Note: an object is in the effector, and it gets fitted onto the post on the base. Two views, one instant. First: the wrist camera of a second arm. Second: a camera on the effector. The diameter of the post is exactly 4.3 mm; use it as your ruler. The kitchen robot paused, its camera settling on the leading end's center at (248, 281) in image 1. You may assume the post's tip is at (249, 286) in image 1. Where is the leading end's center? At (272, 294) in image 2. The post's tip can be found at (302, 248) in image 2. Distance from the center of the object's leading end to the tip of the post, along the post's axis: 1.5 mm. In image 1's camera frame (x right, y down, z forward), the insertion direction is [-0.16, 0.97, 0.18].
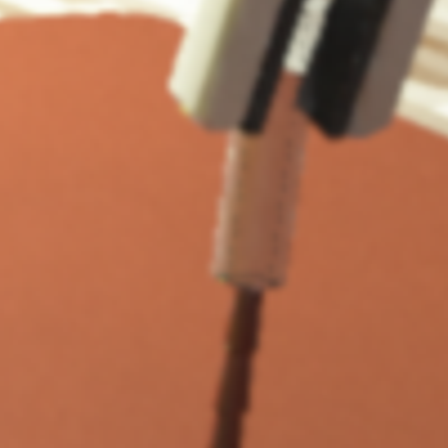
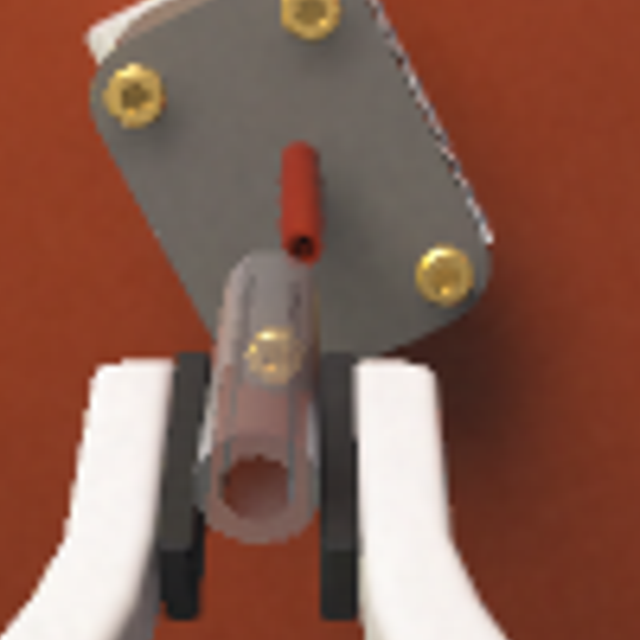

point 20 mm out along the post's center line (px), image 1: (277, 106)
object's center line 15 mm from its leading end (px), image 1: (267, 144)
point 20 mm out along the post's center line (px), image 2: (305, 335)
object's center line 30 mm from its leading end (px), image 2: (260, 449)
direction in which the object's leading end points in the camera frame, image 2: [0.00, -0.24, 0.97]
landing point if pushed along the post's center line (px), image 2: (272, 288)
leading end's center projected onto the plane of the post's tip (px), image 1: (246, 294)
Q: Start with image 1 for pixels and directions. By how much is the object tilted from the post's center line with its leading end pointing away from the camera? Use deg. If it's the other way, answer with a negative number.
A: 0
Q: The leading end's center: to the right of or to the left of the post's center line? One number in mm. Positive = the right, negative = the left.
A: -0.2
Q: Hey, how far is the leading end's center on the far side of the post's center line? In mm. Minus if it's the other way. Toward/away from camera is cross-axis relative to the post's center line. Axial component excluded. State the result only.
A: -4.5
